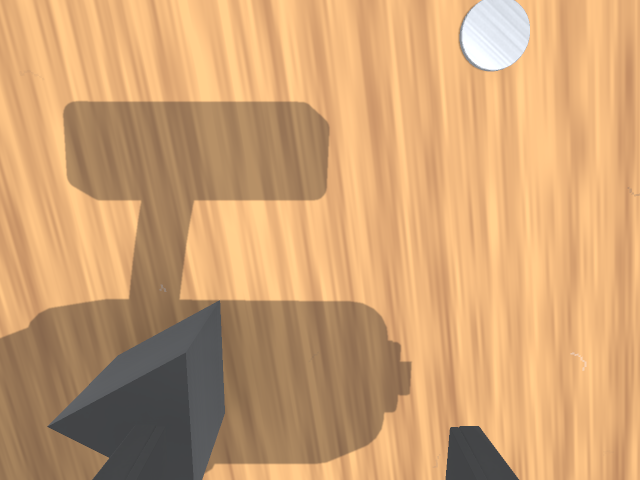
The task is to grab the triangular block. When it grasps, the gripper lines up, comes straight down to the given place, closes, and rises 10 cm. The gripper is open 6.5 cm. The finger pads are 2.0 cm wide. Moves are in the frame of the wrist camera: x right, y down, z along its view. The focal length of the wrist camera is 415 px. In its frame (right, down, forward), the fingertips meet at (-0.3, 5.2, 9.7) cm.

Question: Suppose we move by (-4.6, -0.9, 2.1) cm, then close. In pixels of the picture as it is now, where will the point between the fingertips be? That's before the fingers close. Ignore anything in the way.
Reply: (147, 390)

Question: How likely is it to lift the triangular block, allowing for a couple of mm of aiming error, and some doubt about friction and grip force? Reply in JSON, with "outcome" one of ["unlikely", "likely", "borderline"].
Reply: {"outcome": "likely"}

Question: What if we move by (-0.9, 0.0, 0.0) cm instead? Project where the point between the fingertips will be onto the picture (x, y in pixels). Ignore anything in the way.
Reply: (271, 463)

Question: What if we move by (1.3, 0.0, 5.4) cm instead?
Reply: (346, 383)

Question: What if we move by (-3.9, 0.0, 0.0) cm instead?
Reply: (140, 463)

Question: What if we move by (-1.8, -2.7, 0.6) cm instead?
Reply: (237, 340)
